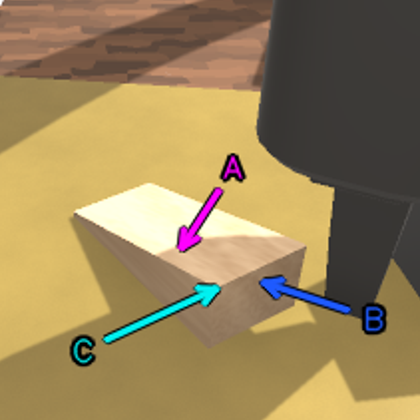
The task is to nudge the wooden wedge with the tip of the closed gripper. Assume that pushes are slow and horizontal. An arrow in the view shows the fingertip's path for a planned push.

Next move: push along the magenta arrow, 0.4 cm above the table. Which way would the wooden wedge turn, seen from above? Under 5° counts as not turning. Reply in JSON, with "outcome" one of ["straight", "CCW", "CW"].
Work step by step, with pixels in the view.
The push goes from [218, 191] to [182, 247].
In the view, it goes mostly down.
The center of mass is at [196, 255]. Projected to the push's height, it's at [195, 267].
The push's line passes left of the center of mass.
Pushing down, left of the center of mass, turns it counterclockwise.
Answer: {"outcome": "CCW"}
